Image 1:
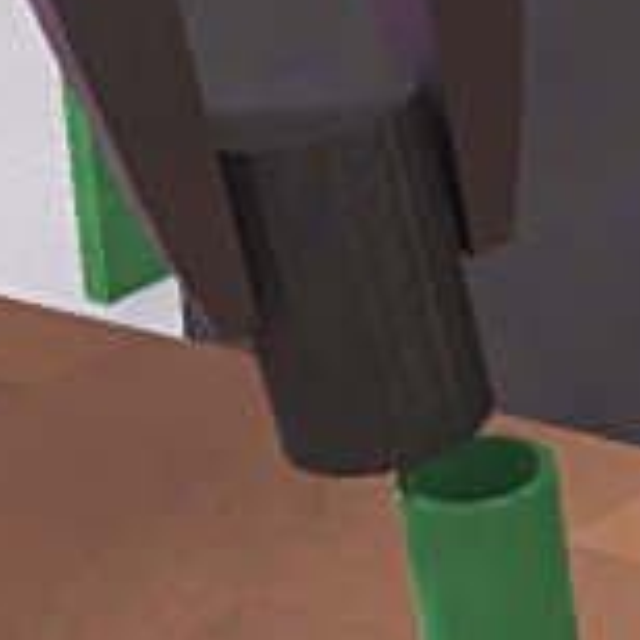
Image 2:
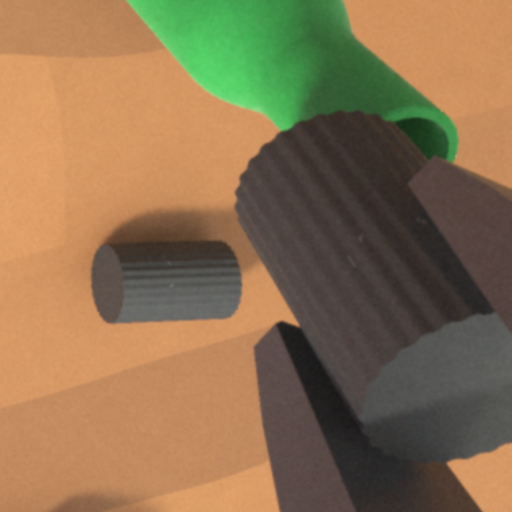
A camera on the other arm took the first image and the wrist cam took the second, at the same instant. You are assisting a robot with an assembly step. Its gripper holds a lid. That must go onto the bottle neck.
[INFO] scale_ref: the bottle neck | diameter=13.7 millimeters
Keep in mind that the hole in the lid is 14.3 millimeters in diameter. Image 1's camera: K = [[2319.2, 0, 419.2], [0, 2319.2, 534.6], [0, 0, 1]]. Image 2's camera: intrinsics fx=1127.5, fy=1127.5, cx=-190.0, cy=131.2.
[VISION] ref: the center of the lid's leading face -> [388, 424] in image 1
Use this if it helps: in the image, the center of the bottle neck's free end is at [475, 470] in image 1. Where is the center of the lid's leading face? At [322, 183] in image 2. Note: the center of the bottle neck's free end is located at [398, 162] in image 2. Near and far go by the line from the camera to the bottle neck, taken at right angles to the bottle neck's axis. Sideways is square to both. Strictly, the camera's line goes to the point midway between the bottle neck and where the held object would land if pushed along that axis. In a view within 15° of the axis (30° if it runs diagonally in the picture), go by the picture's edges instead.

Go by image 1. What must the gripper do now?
Tilt the lid's rear end 5° right, pivoting on its leading end. Shift the lid 6.8 mm right and 6.9 mm closer to the camera. Then guide it straight on.
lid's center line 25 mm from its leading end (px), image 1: [318, 155]
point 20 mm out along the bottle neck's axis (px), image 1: [443, 250]
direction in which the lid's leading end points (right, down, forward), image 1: [0.22, 0.85, 0.48]
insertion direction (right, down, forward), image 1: [0.14, 0.87, 0.48]
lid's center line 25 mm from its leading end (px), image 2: [445, 354]
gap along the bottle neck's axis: 2.2 mm
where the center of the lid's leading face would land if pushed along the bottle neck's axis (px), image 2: [312, 172]
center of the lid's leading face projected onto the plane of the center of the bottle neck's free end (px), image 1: [392, 446]
